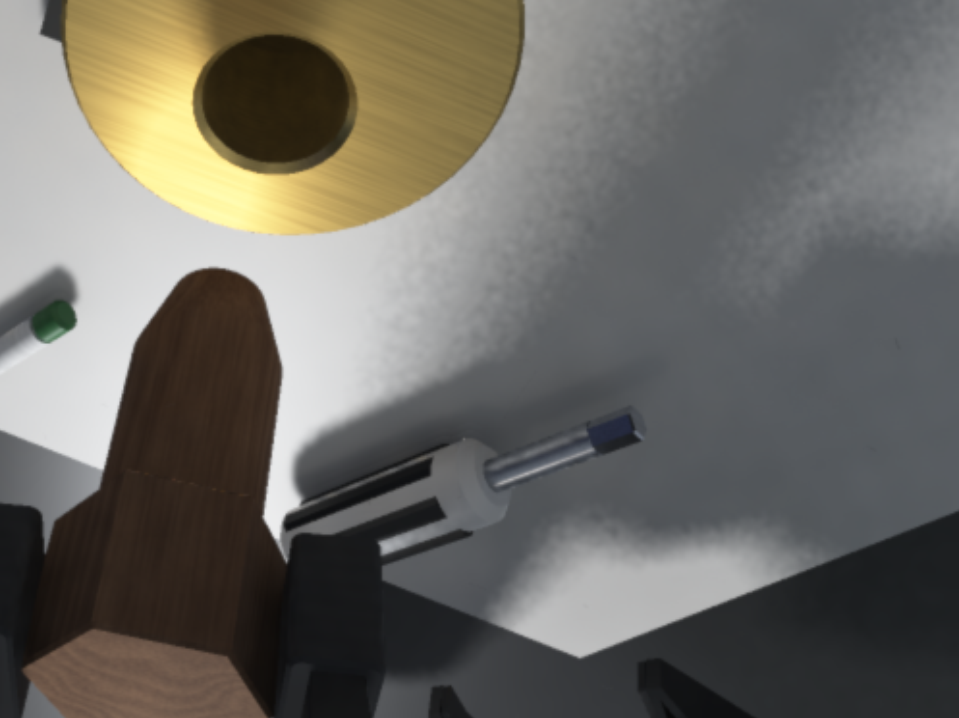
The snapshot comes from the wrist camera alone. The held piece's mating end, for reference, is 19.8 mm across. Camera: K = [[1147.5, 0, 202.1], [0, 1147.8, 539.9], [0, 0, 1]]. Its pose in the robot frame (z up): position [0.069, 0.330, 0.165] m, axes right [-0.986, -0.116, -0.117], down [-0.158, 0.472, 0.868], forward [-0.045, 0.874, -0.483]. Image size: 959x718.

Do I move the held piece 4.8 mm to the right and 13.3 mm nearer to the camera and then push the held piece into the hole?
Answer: Not yet. Tilt the held piece's back end 3 deg to the right, pivoting on its leading end. Then make that move, and slide it straight in.
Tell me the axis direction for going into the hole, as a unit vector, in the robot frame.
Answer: [0.02, 0.07, -1.00]
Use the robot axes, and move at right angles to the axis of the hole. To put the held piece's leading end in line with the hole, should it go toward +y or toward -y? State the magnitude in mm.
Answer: -y, 13.6 mm
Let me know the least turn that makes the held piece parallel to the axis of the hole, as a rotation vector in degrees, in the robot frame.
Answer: [-2, -3, 0]
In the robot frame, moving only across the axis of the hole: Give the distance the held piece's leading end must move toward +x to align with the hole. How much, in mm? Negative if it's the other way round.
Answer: -3.8
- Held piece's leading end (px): (218, 304)
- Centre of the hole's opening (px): (274, 107)
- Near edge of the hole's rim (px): (282, 40)
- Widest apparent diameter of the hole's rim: 148 px
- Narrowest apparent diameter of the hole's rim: 128 px
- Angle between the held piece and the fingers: 10 deg
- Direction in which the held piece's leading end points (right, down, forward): [0.14, -0.81, 0.57]
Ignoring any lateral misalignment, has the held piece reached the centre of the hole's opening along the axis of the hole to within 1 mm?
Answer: No
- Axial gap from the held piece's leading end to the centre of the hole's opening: 25.3 mm
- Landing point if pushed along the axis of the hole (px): (232, 181)
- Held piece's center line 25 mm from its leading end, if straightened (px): (202, 449)
